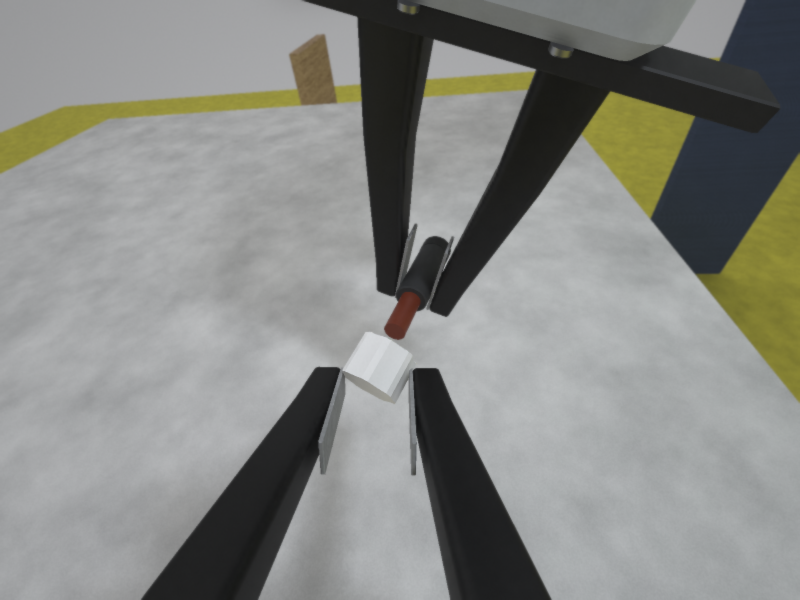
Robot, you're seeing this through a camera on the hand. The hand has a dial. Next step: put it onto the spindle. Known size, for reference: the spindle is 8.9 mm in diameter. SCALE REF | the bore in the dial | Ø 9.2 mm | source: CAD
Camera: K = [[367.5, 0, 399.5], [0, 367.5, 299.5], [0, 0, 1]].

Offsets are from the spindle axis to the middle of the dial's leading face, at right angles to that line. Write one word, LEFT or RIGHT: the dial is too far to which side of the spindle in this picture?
RIGHT

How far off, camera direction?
7.6 mm too close to the camera.

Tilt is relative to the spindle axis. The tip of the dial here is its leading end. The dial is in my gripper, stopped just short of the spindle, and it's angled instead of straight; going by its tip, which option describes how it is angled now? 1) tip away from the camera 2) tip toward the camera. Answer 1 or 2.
2

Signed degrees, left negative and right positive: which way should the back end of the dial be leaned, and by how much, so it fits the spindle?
+3°
